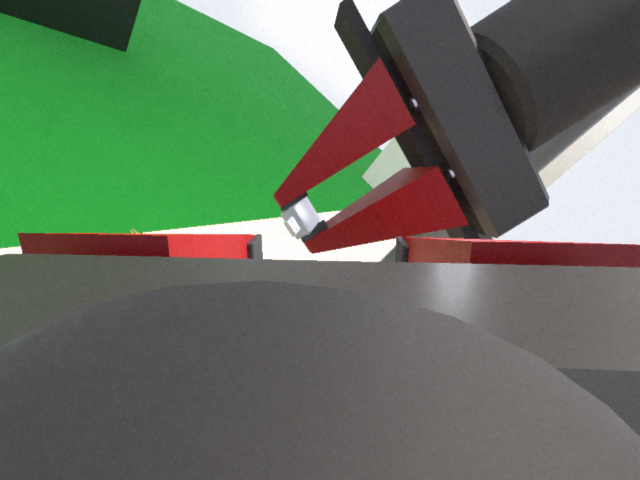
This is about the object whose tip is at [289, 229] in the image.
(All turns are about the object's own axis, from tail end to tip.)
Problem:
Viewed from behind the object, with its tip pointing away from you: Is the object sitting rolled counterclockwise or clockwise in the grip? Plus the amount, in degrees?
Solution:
Counterclockwise, 1°
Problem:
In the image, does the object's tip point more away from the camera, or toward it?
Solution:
Toward
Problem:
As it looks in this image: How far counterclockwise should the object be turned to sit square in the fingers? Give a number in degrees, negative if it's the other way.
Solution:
+1
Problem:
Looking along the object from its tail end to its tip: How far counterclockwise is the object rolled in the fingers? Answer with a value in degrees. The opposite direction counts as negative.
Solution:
+1
